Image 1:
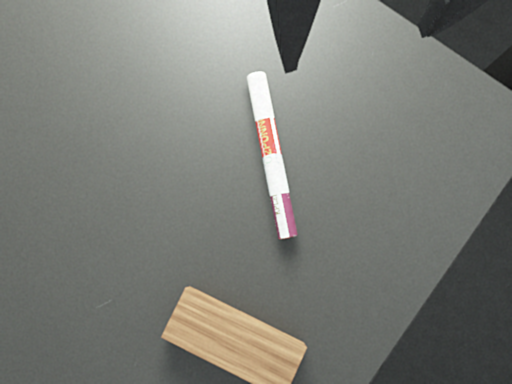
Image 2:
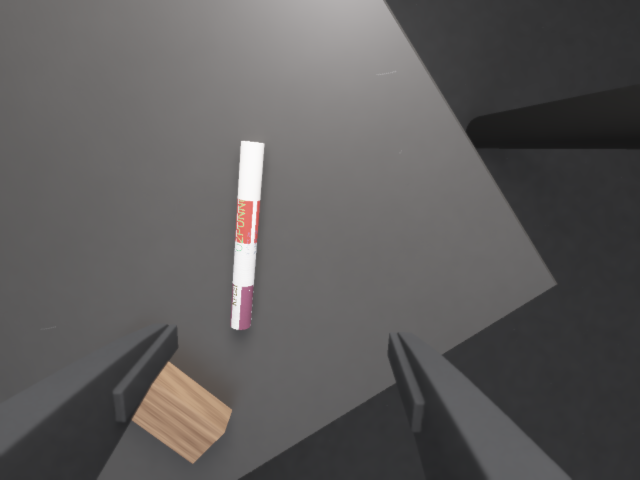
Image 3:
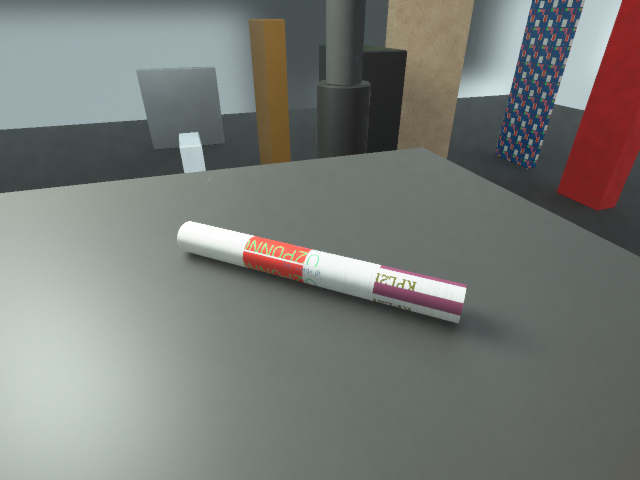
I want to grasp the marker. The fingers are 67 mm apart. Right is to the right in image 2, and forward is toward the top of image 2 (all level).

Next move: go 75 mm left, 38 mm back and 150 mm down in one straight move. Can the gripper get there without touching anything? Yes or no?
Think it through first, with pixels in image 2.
Path of the gripper's tip: [283, 339] to [202, 284]
Height above the table: 170 mm to 21 mm
Nothing is in the way.
Answer: Yes
